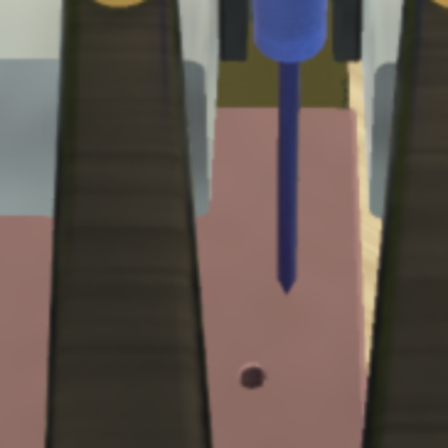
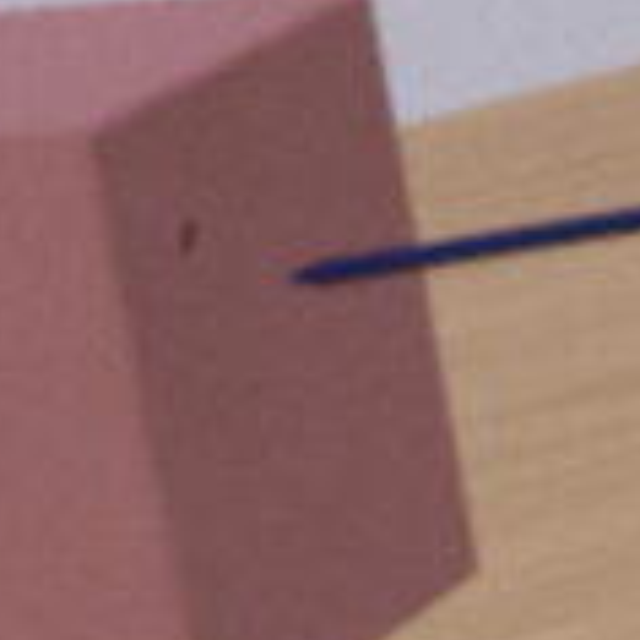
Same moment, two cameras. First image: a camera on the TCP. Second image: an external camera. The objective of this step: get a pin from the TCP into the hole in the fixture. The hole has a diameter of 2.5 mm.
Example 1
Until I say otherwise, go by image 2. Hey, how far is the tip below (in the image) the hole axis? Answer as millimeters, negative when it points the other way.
3
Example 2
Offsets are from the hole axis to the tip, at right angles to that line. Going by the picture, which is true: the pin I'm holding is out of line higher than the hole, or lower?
lower
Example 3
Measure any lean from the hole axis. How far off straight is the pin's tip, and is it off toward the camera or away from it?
2°, away from the camera
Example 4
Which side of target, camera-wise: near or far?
Near.
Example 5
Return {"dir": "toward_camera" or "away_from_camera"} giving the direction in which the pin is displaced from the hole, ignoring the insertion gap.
{"dir": "toward_camera"}
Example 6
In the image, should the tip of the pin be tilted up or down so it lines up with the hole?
up
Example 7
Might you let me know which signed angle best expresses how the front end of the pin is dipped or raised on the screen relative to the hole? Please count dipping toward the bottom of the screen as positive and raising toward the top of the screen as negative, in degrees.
+5°
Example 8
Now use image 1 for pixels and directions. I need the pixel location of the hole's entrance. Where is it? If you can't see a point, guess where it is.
(252, 376)
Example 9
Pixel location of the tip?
(286, 293)
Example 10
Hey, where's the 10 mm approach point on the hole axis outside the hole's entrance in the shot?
(251, 309)
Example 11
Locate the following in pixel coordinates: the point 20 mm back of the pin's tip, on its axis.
(288, 165)
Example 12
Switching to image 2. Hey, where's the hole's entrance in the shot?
(192, 238)
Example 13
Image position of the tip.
(286, 279)
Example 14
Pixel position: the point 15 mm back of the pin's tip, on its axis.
(468, 248)
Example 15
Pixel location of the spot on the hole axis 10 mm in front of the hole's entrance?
(312, 231)
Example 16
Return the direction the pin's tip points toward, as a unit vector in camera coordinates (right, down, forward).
[-0.87, 0.10, 0.49]
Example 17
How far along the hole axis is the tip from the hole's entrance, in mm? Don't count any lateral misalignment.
9 mm
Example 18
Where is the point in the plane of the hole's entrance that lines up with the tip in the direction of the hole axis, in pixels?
(176, 285)
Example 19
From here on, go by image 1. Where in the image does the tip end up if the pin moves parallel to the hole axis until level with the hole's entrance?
(286, 354)
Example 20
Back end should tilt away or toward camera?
away
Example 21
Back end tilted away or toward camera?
toward
